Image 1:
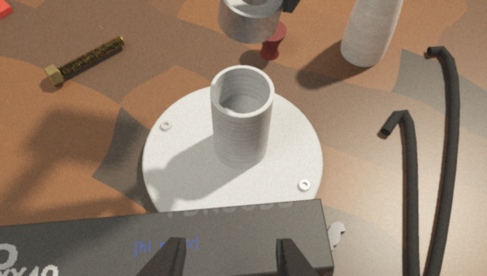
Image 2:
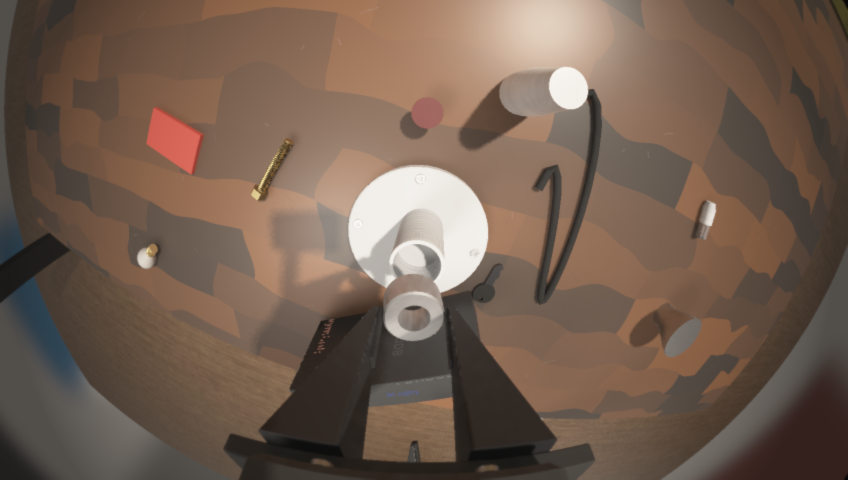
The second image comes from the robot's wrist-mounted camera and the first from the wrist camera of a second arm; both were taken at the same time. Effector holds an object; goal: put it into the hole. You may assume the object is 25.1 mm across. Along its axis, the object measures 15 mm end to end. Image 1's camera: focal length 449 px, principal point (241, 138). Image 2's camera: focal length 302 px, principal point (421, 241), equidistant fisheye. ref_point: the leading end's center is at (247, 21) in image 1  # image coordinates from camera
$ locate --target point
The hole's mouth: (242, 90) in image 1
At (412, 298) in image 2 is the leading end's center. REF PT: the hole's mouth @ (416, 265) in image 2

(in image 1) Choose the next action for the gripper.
Swing the object's rear end 7.6° to the left, pivoting on its leading end. Move the object 1.4 mm to the left and 5.9 mm toward the viewer. Then slide it straight in.
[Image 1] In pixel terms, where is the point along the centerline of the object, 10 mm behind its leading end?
(251, 3)
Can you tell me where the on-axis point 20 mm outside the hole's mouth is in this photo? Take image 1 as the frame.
(242, 63)
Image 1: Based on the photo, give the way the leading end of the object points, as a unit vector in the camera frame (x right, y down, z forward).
[-0.15, 0.51, 0.85]
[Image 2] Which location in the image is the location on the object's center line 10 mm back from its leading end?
(413, 311)
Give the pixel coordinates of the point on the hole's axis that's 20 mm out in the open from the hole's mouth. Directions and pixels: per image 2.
(414, 285)
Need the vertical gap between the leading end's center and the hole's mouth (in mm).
39.9 mm
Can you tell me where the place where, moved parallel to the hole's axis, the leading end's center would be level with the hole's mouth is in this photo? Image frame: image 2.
(417, 256)
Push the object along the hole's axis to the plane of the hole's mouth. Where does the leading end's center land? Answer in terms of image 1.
(245, 80)
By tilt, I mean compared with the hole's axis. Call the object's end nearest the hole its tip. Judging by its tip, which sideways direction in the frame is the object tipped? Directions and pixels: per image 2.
Left
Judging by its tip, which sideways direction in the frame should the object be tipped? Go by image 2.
Right
